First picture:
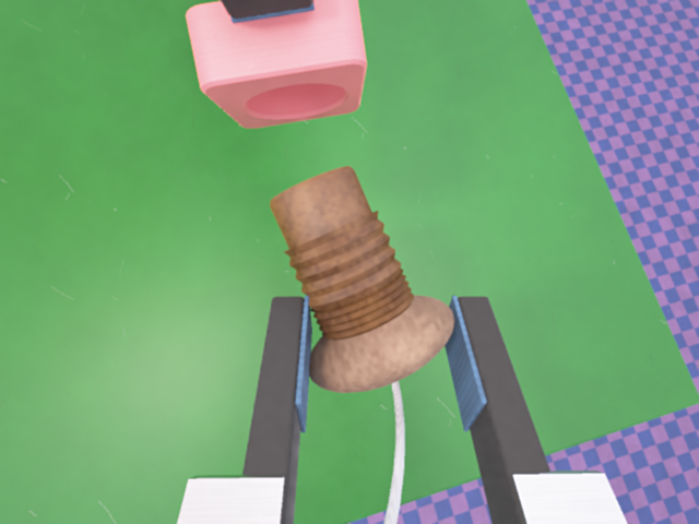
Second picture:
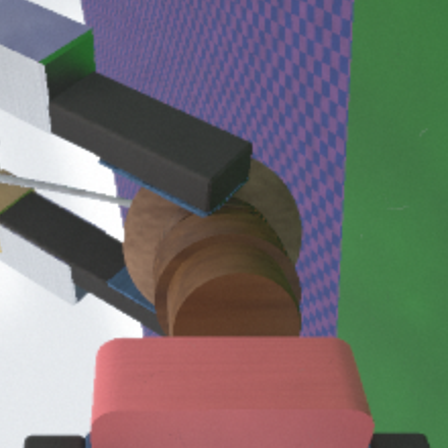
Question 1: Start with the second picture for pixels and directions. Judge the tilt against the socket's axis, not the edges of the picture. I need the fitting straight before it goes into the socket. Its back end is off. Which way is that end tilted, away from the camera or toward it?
Away from the camera.

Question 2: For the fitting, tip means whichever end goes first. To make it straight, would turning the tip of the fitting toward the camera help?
No

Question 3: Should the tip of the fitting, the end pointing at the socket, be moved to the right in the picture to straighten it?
No

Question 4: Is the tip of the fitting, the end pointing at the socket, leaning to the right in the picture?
Yes

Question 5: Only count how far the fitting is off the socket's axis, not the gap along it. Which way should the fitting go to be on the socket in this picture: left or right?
left

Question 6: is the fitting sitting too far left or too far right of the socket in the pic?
too far right
